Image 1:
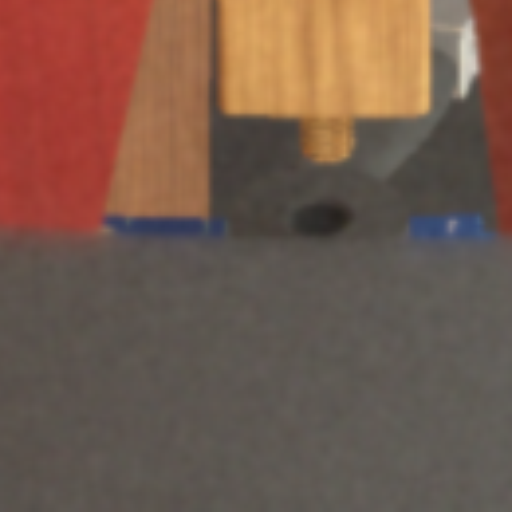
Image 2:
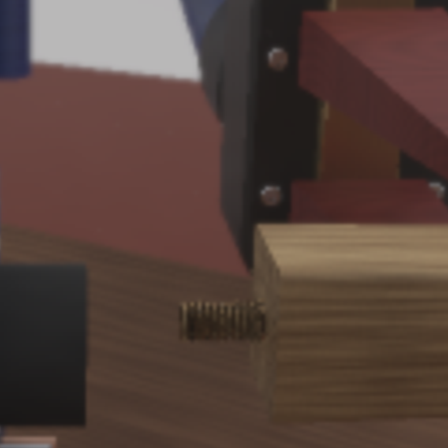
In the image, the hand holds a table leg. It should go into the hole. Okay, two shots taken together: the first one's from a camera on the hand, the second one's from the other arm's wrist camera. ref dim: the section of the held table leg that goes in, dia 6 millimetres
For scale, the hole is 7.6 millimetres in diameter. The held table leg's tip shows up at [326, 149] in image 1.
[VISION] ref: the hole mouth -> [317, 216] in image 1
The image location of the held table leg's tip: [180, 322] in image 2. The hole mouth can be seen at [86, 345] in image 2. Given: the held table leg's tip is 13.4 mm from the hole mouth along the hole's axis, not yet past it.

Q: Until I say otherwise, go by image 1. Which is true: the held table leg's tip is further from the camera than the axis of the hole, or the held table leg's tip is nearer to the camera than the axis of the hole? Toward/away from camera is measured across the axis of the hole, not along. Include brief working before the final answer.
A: Image 1: tip at [326, 149], hole at [317, 216]
Image 2: tip at [180, 322], hole at [86, 345]
Let g be the gap along the axis, d the offset away from image 1's camera, and s the offset to the right in image 1
s ≈ 1.4 mm
In image 1 it looks 8.0 mm out along the axis: 0.81 g + 0.58 d = 8.0
In image 2 it looks 13.4 mm out along the axis: 1.0 g + 0.01 d = 13.4
Solving: g = 13.4 mm, d = -5.0 mm
=> Nearer
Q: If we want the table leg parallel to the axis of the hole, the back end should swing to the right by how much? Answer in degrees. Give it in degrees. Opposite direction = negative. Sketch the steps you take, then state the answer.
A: Tip at [326, 149]
10 mm back along its center line: [326, 77]
If it were straight, that would be at [324, 77]
The difference has a component of 1.6 px to the right
At about 8.75 px/mm, that's 1.6 / 8.75 = 0.2 mm
Its back end leans asin(0.2 / 10) = 1° that way, so its tip points to the left
=> -1
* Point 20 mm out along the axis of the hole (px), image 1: [312, 81]
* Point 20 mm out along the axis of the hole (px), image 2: [230, 346]
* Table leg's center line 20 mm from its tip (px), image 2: [320, 320]
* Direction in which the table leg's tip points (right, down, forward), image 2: [-1.00, 0.02, 0.01]
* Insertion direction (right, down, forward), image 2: [-1.00, 0.00, 0.01]
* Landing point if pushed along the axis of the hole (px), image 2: [86, 321]
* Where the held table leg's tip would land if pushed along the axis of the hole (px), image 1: [329, 238]
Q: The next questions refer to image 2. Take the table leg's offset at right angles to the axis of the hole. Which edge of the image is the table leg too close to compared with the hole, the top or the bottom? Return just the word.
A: top
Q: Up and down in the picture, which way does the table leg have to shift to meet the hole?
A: Down
